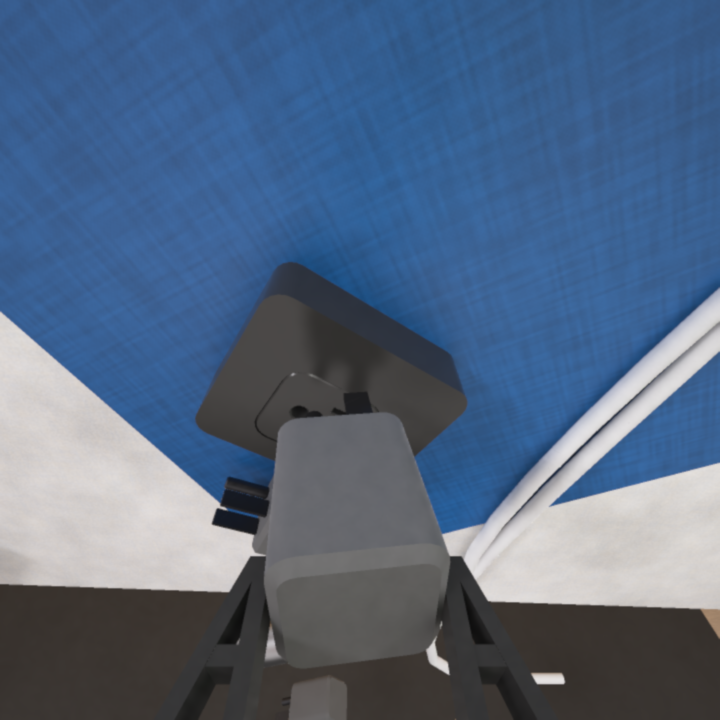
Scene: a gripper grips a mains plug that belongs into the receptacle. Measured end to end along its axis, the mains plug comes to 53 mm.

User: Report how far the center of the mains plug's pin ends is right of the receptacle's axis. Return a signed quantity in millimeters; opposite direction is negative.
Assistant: 5.3
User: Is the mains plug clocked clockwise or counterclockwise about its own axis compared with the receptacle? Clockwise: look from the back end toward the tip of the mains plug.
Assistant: Counterclockwise
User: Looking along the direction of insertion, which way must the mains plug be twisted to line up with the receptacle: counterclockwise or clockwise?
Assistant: clockwise
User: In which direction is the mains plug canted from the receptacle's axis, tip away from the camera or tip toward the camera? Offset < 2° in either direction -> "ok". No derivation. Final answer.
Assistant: Away
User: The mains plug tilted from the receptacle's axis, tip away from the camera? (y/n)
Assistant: Yes
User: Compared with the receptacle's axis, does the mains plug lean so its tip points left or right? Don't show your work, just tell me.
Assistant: Left
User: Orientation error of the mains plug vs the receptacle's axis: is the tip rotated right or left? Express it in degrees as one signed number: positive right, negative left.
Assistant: -5
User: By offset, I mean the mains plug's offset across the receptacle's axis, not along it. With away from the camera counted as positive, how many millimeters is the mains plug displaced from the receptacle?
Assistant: -10.5 mm
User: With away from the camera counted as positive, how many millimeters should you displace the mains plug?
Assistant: 10.5 mm
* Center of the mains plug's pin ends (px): (336, 415)
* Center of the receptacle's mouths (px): (316, 421)
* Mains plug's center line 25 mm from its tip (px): (344, 483)
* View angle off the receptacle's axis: 45°
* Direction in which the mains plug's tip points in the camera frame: [-0.11, -0.46, 0.88]
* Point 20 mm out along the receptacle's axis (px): (310, 476)
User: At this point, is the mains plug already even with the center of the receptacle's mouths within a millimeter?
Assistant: No
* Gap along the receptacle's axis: 7.9 mm
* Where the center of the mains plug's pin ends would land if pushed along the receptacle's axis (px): (337, 396)
